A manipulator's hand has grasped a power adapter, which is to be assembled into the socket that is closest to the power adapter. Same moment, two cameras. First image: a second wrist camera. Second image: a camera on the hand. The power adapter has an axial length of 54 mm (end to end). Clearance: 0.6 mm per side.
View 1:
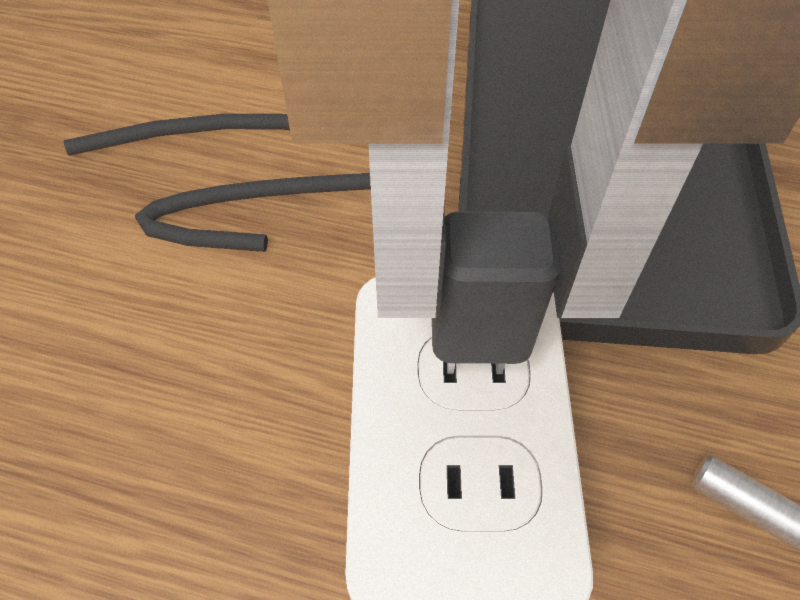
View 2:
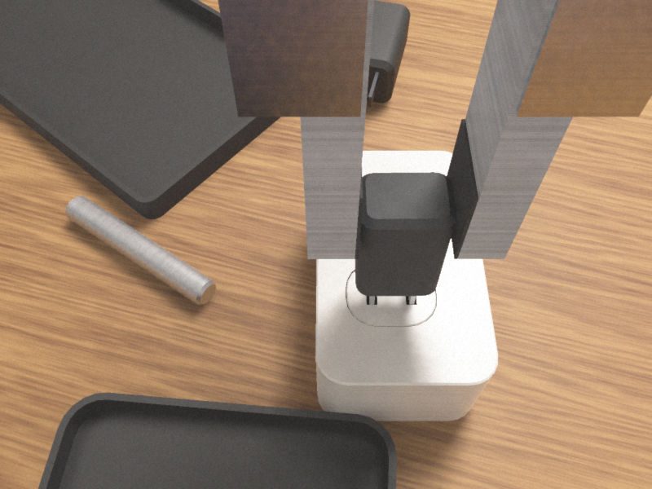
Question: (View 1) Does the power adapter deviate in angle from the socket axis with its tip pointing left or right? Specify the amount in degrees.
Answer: 1° left
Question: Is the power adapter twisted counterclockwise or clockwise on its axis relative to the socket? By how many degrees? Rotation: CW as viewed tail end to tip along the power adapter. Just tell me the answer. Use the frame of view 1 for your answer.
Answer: 0°
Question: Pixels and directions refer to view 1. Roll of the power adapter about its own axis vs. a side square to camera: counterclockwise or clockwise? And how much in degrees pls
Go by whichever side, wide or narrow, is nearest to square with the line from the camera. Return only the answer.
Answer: 14° counterclockwise
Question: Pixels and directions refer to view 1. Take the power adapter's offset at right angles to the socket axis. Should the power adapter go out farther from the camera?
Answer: No
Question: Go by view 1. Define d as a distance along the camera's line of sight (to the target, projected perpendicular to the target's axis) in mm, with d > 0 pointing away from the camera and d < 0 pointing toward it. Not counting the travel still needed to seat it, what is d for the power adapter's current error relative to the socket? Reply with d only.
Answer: 1.3
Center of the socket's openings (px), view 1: (473, 368)
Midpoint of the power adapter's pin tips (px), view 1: (474, 363)
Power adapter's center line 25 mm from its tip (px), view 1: (484, 314)
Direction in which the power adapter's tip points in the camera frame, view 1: [-0.02, 0.53, 0.85]
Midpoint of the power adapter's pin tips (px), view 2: (391, 296)
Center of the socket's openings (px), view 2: (391, 293)
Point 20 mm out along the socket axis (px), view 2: (397, 261)
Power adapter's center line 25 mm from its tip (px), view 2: (397, 256)
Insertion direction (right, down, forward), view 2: [0.00, 0.53, 0.85]
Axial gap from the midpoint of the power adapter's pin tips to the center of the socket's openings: 0.3 mm
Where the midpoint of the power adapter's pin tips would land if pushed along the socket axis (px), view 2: (390, 296)
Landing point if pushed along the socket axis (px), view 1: (474, 364)
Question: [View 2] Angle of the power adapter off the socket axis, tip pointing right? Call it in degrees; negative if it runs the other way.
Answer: 1
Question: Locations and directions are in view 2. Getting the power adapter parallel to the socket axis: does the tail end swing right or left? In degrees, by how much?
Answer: 1° right
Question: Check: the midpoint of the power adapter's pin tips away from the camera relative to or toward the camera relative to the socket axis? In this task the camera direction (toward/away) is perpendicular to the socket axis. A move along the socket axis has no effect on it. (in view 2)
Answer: Toward
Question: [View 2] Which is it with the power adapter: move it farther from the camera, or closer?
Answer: Move it farther from the camera, 1.3 mm.
